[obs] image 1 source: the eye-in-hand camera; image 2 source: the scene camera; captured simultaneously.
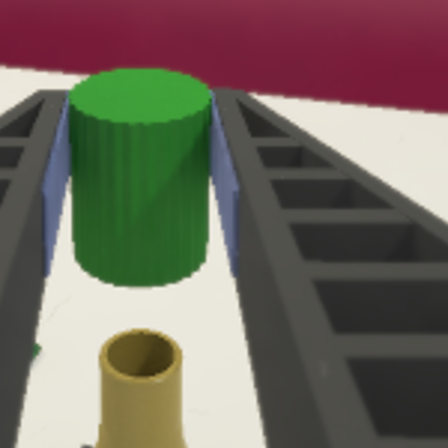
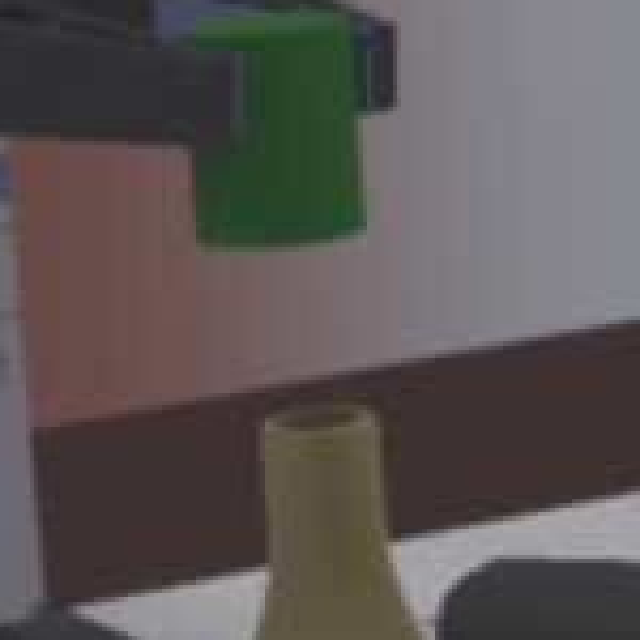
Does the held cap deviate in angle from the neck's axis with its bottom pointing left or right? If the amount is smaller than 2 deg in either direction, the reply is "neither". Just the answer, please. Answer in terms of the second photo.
neither
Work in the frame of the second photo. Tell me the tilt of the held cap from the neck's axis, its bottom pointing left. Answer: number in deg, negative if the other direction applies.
0.0
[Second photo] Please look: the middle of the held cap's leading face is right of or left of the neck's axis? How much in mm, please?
2.8 mm left
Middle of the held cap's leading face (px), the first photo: [140, 249]
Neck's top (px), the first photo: [140, 354]
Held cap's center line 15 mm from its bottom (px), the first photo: [140, 167]
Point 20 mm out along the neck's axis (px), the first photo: [140, 256]
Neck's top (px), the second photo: [318, 420]
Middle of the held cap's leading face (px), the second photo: [281, 234]
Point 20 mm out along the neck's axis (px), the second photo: [305, 267]
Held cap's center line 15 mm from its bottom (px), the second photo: [271, 119]
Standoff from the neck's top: 24.1 mm
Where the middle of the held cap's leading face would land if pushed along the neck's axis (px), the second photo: [296, 417]
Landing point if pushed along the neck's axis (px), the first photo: [140, 370]
